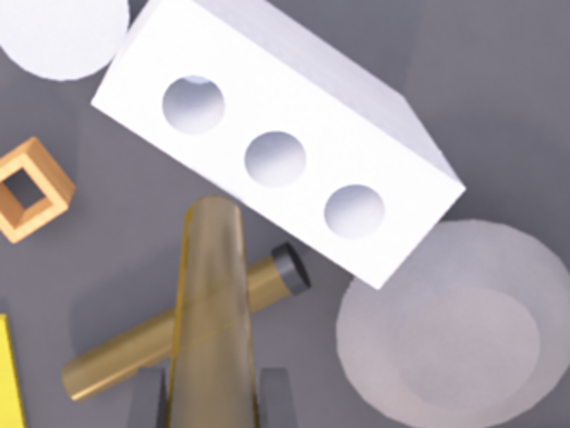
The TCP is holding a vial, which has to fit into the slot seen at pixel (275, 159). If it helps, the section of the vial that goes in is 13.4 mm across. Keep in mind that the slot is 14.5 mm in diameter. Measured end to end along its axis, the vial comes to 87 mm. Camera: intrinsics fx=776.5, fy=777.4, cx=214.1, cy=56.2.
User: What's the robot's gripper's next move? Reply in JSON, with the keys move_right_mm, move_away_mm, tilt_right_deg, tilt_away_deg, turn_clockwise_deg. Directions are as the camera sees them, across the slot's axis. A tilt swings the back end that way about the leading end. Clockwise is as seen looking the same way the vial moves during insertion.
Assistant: {"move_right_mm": 14.7, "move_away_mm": -13.8, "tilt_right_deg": -1, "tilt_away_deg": 4, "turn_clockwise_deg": 0}
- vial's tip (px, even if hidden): (213, 221)
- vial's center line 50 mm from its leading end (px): (212, 348)
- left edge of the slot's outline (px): (243, 161)
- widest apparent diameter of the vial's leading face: 53 px
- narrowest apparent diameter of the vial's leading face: 49 px
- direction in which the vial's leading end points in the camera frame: [0.00, -0.21, 0.98]
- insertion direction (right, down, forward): [0.01, -0.27, 0.96]
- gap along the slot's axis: 1 mm
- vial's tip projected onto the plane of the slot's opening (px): (213, 218)
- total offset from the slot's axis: 20 mm
